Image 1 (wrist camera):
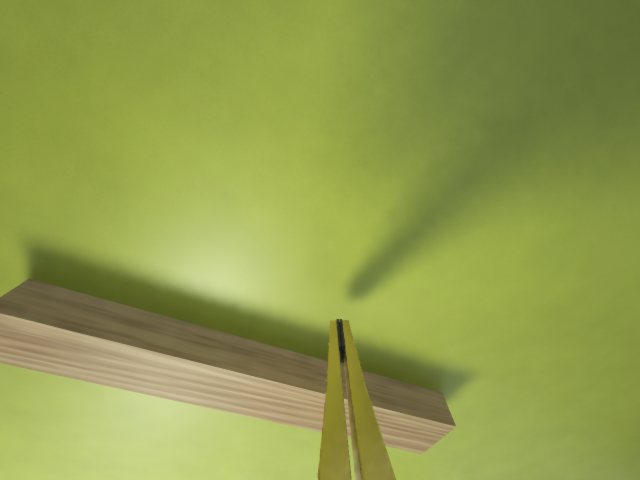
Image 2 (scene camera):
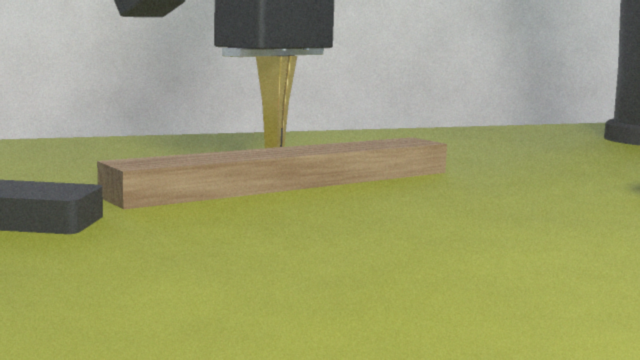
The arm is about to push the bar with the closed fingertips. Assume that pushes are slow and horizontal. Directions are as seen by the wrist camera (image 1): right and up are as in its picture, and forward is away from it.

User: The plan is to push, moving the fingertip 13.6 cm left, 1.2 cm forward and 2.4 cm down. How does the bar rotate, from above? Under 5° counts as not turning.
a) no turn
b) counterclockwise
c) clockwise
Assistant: b
